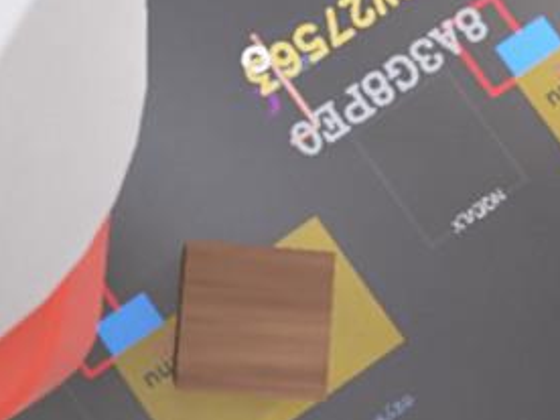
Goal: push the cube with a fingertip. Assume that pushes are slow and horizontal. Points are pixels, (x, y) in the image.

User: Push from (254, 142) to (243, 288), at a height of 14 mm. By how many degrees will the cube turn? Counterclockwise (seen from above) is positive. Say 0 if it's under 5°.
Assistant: 0
